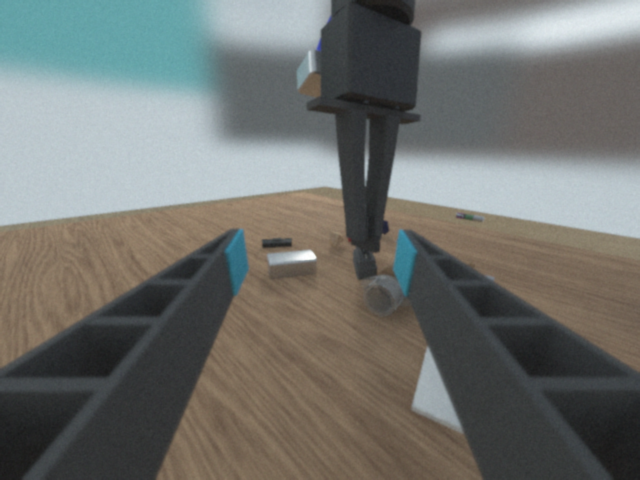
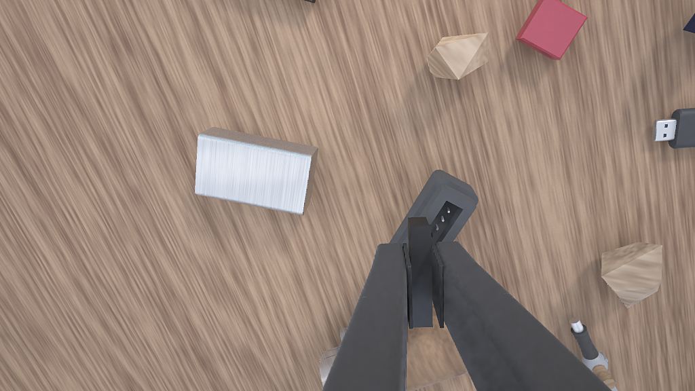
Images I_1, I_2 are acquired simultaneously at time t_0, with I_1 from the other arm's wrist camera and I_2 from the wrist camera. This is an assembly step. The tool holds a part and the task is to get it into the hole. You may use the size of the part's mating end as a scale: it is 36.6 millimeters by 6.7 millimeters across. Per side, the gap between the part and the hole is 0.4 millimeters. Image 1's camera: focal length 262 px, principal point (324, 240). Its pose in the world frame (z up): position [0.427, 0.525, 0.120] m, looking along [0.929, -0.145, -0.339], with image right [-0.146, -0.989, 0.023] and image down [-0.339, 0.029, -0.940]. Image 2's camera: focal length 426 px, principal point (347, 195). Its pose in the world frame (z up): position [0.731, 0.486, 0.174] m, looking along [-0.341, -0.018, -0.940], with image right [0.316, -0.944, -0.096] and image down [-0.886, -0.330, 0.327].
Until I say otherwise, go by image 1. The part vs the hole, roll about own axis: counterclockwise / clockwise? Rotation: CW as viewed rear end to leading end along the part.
Counterclockwise
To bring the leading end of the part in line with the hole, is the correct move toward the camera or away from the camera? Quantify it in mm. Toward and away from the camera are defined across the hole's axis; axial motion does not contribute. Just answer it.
Away, 7.0 mm
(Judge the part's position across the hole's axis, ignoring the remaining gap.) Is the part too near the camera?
Yes
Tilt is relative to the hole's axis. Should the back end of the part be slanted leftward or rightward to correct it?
It should be slanted rightward.
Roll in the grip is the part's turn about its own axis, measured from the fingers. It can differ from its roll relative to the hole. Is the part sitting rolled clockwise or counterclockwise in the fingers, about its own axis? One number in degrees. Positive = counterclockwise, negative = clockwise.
0
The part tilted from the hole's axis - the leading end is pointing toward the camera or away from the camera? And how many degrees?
Toward, 6°
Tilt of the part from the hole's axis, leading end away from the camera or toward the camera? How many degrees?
Toward, 6°
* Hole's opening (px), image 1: (365, 251)
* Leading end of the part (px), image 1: (364, 248)
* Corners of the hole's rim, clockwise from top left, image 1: (359, 245), (366, 245), (371, 259), (363, 259)
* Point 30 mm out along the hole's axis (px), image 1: (367, 223)
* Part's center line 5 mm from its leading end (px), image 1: (364, 243)
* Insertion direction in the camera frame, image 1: [-0.02, 0.94, 0.34]
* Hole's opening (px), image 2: (429, 243)
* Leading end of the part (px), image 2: (417, 262)
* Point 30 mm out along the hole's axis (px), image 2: (437, 283)
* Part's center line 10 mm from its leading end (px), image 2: (420, 273)
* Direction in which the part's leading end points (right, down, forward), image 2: [0.06, -0.22, 0.97]
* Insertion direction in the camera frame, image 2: [0.10, -0.33, 0.94]
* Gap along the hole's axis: 6.4 mm
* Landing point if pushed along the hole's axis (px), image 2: (416, 255)
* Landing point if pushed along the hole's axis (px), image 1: (364, 254)
